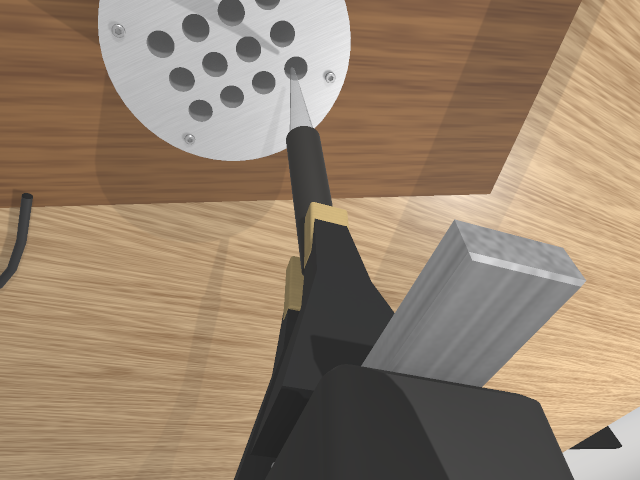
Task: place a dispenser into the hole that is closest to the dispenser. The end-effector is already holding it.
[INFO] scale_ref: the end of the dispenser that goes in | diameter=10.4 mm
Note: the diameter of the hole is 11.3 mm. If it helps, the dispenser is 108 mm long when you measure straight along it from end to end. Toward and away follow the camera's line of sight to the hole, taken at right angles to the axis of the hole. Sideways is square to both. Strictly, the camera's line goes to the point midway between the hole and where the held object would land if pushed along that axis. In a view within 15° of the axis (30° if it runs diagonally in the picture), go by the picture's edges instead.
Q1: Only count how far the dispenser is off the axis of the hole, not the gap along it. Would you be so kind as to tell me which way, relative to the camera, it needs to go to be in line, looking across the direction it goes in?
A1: Away from the camera
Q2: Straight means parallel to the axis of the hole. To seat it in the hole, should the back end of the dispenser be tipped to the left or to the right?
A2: right
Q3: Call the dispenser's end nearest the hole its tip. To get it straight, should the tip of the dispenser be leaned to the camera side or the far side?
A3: Lean it 10° to the far side.
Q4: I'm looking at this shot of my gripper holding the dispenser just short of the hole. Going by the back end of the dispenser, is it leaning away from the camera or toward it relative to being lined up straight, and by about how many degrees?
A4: Away from the camera, 10°
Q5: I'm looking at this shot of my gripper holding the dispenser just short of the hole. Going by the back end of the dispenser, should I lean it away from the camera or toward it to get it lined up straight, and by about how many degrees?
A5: Toward the camera, 10°
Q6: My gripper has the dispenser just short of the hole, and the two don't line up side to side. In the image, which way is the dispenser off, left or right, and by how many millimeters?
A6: Left, 2 mm
